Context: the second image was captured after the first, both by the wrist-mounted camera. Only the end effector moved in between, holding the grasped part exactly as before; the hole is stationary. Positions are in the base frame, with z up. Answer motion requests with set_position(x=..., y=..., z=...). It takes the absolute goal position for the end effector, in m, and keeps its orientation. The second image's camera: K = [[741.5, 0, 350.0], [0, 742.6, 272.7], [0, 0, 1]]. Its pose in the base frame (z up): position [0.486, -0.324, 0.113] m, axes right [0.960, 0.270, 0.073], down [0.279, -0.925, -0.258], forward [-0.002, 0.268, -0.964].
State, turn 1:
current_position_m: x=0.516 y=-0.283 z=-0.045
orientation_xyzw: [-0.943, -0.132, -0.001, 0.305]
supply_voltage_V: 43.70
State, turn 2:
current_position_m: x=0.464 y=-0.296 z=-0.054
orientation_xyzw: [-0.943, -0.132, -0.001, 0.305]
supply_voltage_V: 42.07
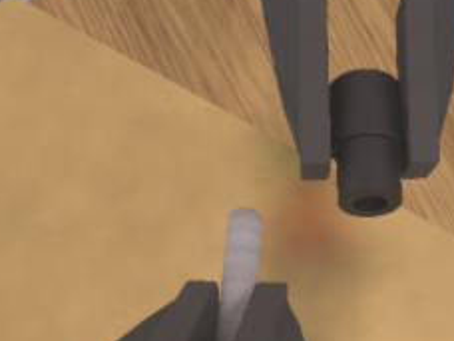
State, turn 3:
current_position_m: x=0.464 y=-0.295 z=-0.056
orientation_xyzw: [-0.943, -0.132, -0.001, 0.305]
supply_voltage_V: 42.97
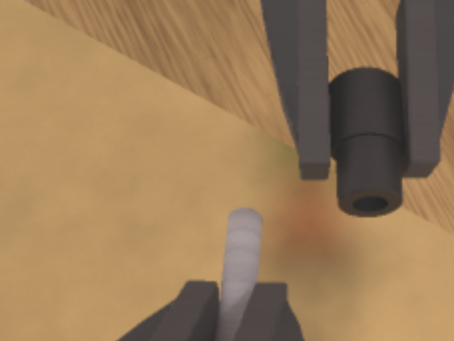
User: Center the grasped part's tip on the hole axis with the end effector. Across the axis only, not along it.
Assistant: set_position(x=0.492, y=-0.286, z=-0.053)
